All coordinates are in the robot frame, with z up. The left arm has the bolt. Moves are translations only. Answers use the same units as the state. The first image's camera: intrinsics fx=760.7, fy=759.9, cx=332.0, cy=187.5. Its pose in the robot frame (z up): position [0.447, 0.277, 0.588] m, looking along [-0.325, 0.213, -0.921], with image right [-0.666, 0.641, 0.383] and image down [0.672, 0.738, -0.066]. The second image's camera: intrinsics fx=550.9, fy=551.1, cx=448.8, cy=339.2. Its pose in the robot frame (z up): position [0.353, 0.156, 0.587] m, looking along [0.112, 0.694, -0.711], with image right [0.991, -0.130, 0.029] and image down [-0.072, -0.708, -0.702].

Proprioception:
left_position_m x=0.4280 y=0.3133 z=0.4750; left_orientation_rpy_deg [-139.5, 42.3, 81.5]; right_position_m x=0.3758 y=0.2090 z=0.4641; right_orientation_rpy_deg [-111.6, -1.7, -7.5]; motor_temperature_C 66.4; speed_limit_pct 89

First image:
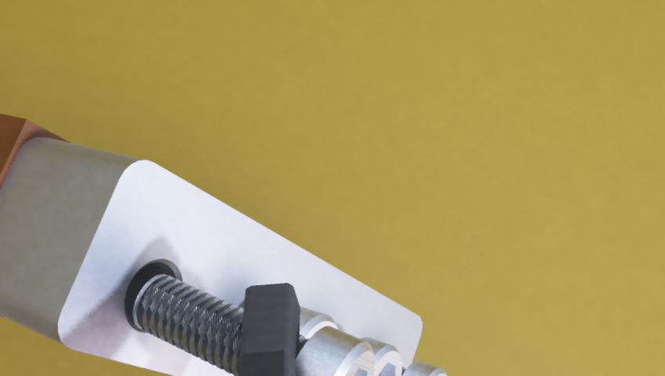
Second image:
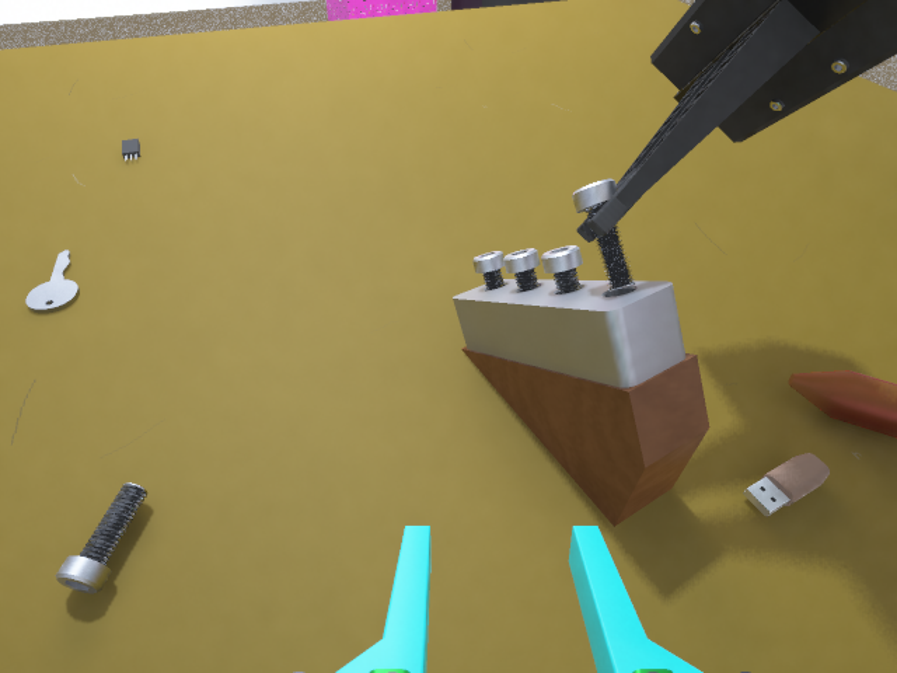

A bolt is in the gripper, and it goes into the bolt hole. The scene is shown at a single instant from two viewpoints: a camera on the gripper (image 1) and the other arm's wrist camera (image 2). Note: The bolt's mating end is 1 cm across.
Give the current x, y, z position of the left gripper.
x=0.4280 y=0.3133 z=0.4750
